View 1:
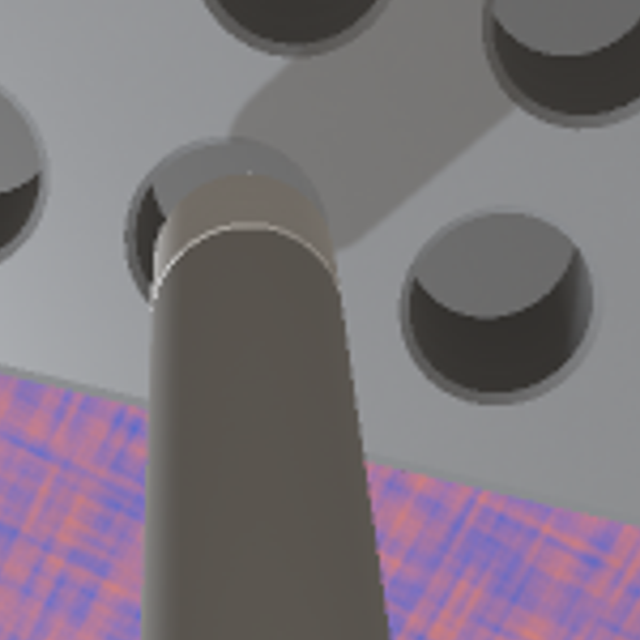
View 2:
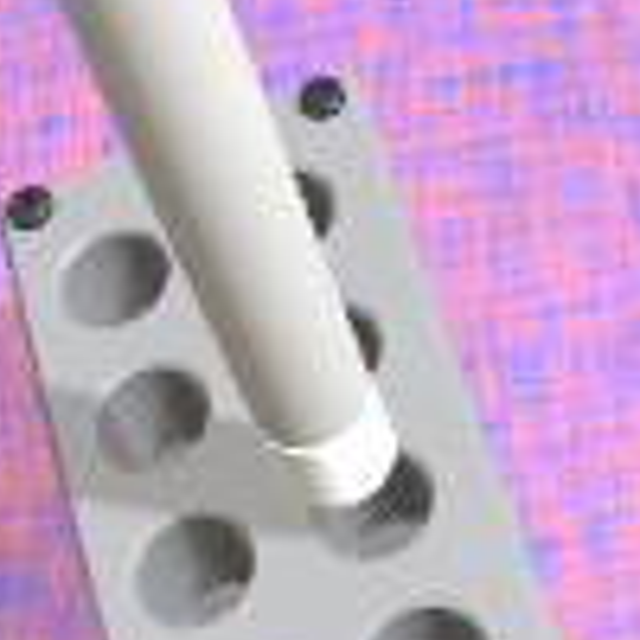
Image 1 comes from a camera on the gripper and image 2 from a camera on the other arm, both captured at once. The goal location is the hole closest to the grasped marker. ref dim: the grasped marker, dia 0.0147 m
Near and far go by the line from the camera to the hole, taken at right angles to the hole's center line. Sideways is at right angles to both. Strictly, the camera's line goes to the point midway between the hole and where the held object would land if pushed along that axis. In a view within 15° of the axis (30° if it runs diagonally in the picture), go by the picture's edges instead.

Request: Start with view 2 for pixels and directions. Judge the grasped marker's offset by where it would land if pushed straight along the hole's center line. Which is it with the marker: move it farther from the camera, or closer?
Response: Move it closer to the camera, 2 mm.
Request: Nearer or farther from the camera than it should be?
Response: farther
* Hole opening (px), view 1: (226, 240)
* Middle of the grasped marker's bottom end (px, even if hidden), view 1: (243, 261)
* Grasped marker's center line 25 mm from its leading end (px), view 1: (249, 373)
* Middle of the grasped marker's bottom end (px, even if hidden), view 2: (338, 460)
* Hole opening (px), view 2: (368, 500)
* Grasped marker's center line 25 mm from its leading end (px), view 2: (288, 345)
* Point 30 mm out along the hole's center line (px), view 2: (315, 379)
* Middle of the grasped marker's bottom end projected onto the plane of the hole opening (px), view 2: (354, 494)
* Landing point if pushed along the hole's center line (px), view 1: (247, 228)
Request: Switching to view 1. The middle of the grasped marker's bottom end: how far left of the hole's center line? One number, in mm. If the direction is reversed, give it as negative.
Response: -2
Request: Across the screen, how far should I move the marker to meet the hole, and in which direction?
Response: 2 mm to the left
